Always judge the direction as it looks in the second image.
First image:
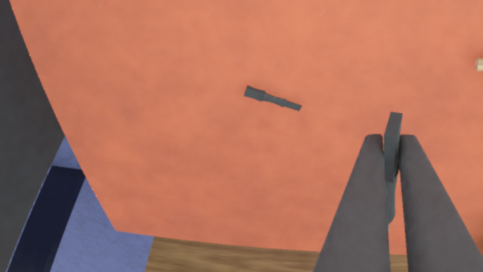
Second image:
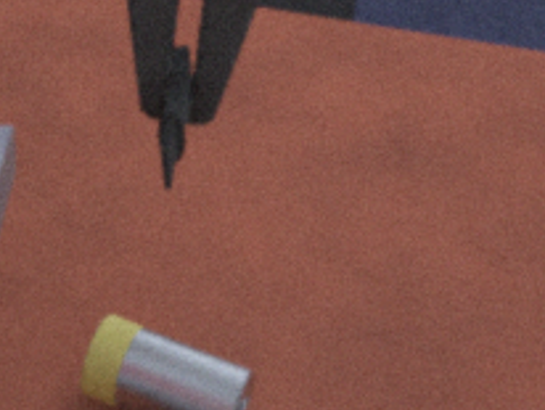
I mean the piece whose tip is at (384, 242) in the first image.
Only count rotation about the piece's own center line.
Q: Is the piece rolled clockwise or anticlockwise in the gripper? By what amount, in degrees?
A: Anticlockwise, 12°
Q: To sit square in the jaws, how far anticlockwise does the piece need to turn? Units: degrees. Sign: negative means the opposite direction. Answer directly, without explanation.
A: -12
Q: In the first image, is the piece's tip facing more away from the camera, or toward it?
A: Away
